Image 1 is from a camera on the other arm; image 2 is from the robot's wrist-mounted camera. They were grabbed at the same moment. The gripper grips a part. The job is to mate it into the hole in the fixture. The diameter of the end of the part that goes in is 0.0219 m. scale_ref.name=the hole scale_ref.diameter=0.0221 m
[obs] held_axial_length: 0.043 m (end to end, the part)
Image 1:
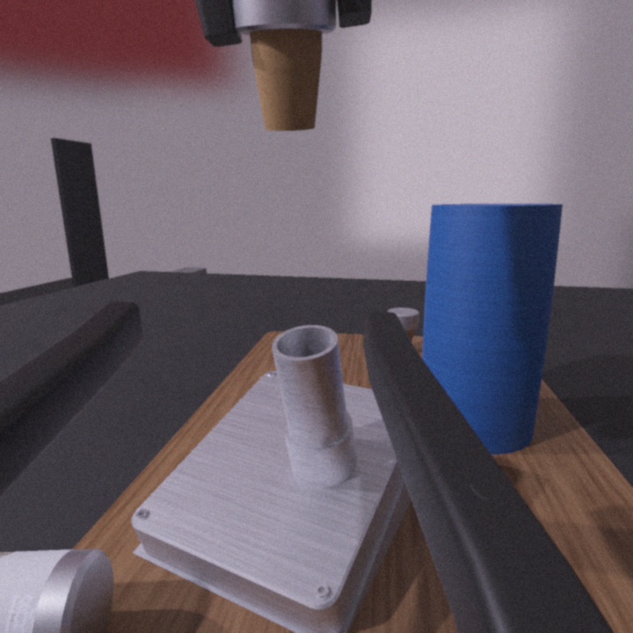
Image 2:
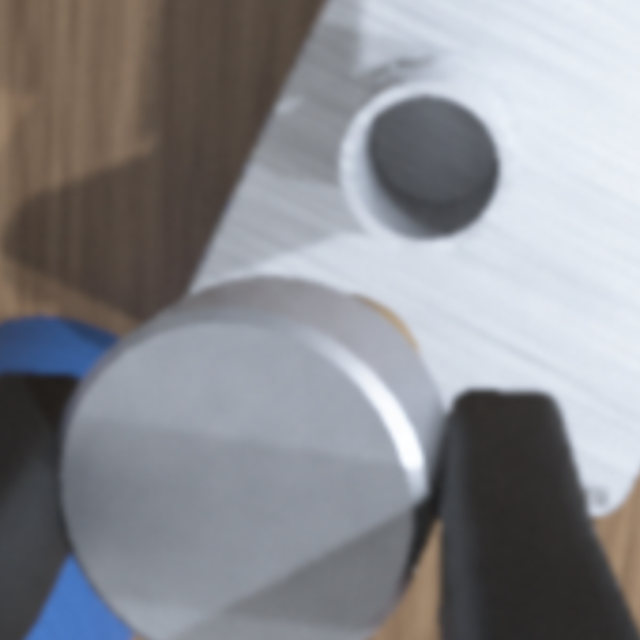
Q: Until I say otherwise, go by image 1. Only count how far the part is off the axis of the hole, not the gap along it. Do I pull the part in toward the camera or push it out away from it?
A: Pull it in toward the camera, 11 mm.
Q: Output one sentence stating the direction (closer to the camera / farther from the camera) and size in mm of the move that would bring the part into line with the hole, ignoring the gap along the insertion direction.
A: Move it 11 mm closer to the camera.
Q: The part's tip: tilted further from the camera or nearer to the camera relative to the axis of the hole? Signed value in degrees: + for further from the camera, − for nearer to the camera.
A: 1
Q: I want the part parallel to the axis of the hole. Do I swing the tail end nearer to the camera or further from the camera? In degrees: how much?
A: further, 1°
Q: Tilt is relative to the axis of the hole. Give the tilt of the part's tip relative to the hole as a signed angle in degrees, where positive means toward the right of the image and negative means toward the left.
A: -6°
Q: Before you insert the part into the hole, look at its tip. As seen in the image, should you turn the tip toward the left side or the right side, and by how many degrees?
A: The right side, 6 degrees
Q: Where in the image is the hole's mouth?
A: (304, 341)
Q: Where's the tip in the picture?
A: (289, 128)
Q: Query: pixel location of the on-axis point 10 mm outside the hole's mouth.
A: (301, 319)
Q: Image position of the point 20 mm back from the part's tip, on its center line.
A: (287, 59)
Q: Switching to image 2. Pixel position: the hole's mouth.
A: (426, 168)
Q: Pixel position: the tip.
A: (343, 371)
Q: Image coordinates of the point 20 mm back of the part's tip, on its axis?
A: (298, 423)
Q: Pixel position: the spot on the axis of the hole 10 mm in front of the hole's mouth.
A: (423, 176)
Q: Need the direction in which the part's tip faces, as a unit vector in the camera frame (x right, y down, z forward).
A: [0.12, -0.26, 0.96]
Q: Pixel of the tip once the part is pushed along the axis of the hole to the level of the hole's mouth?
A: (392, 245)
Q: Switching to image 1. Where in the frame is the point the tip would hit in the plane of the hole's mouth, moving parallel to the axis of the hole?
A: (317, 325)
